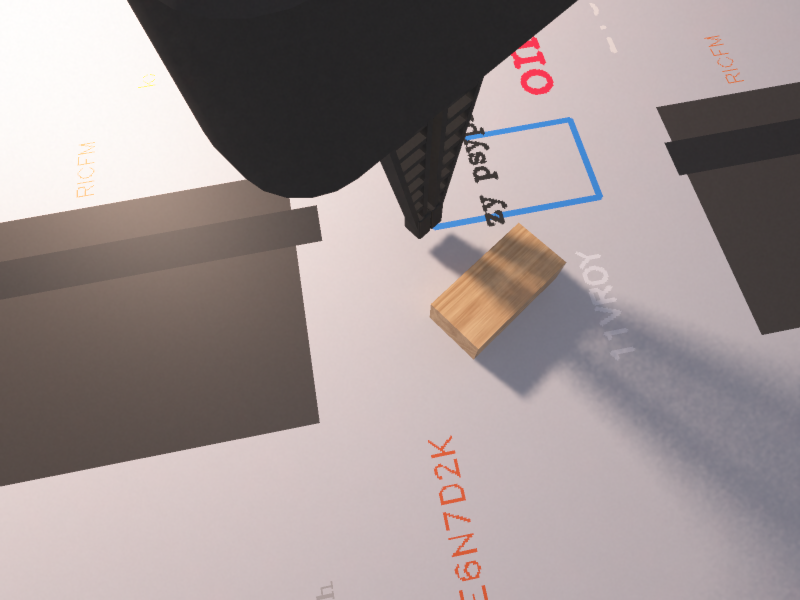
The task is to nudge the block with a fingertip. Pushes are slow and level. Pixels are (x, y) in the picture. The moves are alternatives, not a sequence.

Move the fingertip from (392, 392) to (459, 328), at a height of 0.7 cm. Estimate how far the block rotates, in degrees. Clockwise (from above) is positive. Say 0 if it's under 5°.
0

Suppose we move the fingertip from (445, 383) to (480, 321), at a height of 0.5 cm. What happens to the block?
It slides along with almost no turn.

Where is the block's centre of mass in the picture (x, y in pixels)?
(496, 290)

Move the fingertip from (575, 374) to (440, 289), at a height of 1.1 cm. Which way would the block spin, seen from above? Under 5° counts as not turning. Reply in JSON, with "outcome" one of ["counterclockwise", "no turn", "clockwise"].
{"outcome": "clockwise"}

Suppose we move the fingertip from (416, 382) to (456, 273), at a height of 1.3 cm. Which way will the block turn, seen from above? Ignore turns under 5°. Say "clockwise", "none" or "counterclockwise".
clockwise

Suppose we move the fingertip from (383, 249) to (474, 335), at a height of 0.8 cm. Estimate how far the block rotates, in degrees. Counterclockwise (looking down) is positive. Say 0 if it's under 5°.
40
